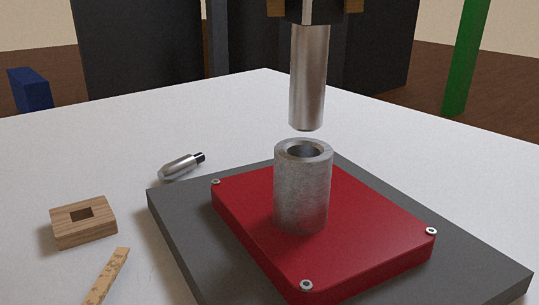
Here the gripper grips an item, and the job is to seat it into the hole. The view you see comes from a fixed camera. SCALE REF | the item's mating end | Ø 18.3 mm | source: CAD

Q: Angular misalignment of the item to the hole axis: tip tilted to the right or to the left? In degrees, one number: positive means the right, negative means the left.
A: 0
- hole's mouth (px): (303, 148)
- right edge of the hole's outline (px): (320, 149)
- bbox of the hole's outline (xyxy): [286, 141, 320, 156]
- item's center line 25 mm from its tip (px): (307, 80)
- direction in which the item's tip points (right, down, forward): [-0.01, 0.90, 0.43]
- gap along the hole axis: 12.8 mm
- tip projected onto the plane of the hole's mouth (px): (303, 148)
